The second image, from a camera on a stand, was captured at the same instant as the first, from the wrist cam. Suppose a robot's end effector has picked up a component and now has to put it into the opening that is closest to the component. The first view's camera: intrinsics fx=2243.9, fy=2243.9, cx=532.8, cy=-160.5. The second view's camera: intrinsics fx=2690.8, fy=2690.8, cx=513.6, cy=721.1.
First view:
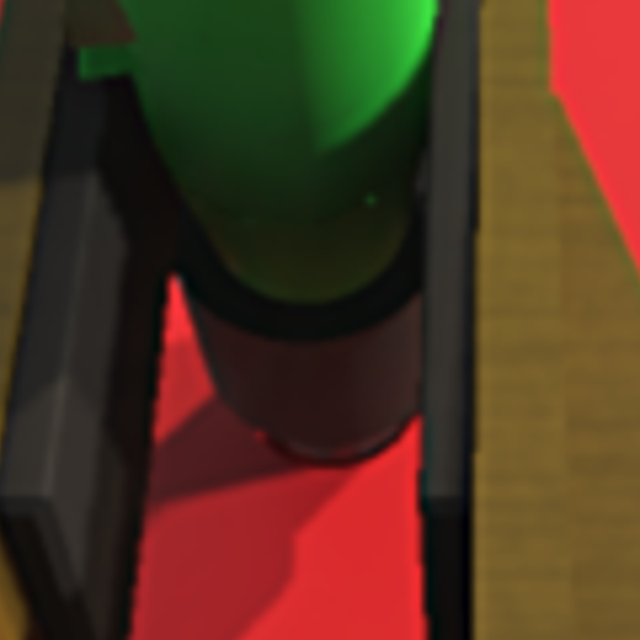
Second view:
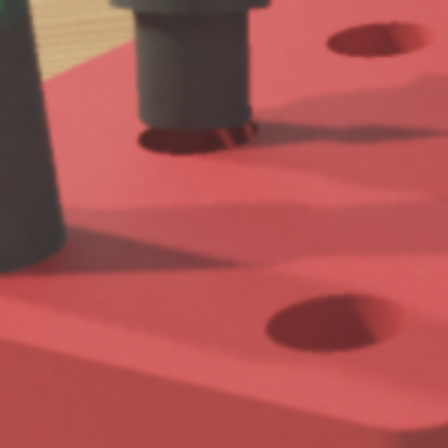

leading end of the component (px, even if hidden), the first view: [335, 376]
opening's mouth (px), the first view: [335, 385]
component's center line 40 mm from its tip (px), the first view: [286, 53]
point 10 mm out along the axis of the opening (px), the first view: [314, 287]
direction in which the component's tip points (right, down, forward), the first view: [-0.03, 0.49, 0.87]
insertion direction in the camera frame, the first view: [0.04, 0.65, 0.76]
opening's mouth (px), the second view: [197, 134]
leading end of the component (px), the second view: [194, 122]
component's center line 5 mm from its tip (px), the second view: [192, 53]
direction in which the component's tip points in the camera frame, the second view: [-0.01, 0.93, 0.36]
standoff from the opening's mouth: 1 mm
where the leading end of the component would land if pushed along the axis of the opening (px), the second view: [196, 134]
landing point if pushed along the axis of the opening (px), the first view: [337, 385]
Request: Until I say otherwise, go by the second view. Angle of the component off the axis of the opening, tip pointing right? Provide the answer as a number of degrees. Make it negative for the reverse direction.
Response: -6
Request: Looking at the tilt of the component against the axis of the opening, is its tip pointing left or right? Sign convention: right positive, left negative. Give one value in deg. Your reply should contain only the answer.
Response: -6
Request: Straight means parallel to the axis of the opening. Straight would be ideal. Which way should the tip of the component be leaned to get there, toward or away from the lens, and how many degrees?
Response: Away from the lens, 11°
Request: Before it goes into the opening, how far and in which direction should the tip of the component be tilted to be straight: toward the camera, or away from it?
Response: 11° away from the camera
